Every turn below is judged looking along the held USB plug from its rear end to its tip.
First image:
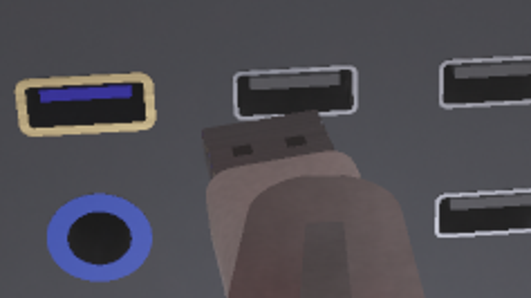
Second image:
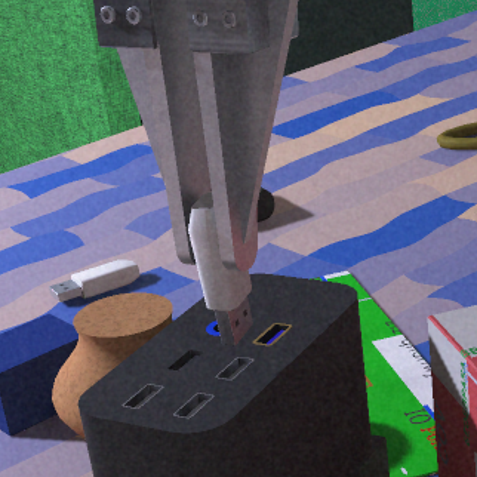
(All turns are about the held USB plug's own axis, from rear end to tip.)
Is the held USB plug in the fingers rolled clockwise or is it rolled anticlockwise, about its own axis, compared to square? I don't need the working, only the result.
Anticlockwise
